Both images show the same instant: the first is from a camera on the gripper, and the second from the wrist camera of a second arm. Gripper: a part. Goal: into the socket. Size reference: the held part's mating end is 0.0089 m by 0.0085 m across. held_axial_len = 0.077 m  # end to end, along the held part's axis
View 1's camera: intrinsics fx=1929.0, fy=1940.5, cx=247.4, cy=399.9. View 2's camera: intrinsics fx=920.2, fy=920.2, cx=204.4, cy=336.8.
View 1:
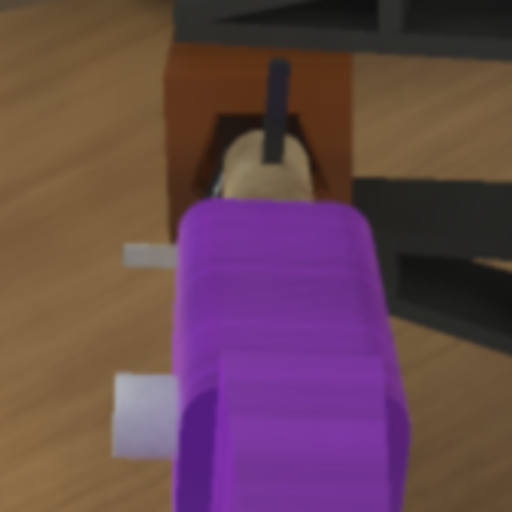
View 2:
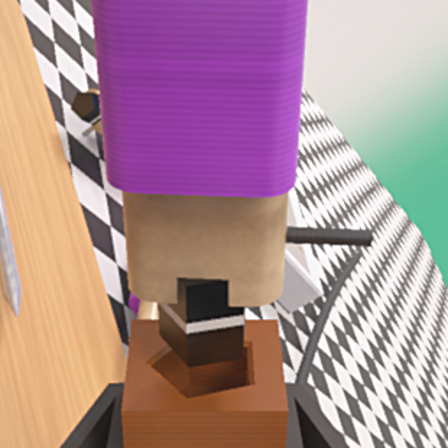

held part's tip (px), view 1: (258, 182)
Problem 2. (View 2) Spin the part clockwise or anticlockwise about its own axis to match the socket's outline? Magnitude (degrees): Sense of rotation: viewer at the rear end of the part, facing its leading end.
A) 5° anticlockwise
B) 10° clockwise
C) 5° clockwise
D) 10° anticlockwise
A
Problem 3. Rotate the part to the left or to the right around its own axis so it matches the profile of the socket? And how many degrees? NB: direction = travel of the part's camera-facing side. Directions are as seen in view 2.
right, 5°
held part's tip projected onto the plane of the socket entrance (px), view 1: (259, 168)
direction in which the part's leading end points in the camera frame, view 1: [-0.03, -0.50, 0.87]
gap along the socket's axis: 2.9 mm
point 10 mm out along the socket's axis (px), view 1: (254, 221)
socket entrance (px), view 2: (204, 362)
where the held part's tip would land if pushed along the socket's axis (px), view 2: (206, 362)
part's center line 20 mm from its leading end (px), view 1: (269, 296)
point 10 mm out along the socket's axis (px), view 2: (204, 278)
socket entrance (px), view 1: (259, 170)
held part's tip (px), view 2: (206, 339)
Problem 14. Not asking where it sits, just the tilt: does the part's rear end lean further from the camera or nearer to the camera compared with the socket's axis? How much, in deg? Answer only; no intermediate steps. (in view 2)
nearer, 4°
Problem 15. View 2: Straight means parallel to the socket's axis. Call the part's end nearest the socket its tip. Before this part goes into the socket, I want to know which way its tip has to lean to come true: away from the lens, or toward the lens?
Toward the lens
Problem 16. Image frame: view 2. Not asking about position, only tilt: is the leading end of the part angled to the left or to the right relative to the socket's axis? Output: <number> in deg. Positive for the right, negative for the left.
0
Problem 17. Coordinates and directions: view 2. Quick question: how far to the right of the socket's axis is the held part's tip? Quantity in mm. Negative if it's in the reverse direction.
0.1
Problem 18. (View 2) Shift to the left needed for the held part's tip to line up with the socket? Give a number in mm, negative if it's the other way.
0.1
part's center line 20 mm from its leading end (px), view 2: (204, 161)
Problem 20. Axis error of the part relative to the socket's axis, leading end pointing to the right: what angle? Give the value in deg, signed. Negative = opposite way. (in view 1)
-4
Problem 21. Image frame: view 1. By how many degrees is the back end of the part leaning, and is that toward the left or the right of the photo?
4°, toward the right.
